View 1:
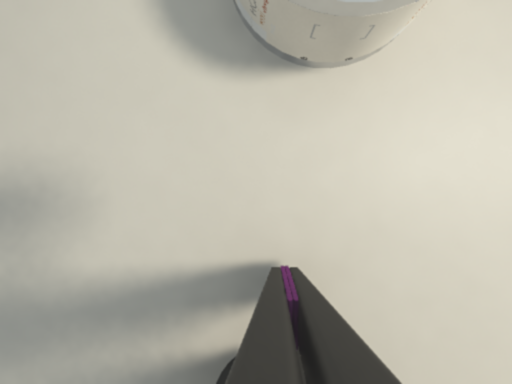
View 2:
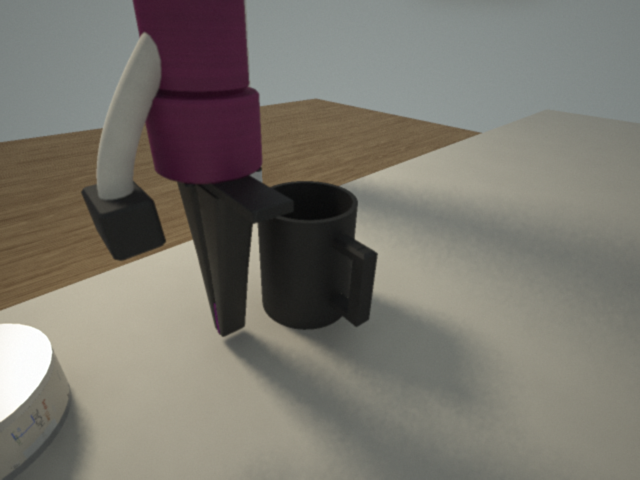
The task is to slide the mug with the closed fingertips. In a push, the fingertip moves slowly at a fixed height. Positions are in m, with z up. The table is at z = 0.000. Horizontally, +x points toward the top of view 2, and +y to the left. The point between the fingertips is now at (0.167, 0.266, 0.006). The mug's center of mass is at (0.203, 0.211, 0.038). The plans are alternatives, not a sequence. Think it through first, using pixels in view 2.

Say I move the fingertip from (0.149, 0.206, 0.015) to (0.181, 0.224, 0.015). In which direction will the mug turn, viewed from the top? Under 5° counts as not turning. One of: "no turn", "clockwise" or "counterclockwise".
Center of mass: (311, 263)
Path: (317, 340) to (292, 306)
Looking along the push, its line passes 0.022 m left of the center of mass.
Pushing on the left turns it clockwise.
Answer: clockwise

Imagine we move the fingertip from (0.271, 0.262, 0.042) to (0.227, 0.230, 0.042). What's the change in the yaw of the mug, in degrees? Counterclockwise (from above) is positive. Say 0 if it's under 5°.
Center of mass: (311, 263)
Path: (255, 215) to (287, 241)
Looking along the push, its line passes 0.002 m right of the center of mass.
That leaves almost no lever to turn it.
Answer: 0

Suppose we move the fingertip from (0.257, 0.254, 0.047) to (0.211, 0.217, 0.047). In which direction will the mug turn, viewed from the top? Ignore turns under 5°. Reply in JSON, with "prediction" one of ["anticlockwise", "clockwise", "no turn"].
Center of mass: (311, 263)
Path: (262, 217) to (303, 247)
The line of the push goes through the center of mass.
That leaves almost no lever to turn it.
Answer: {"prediction": "no turn"}
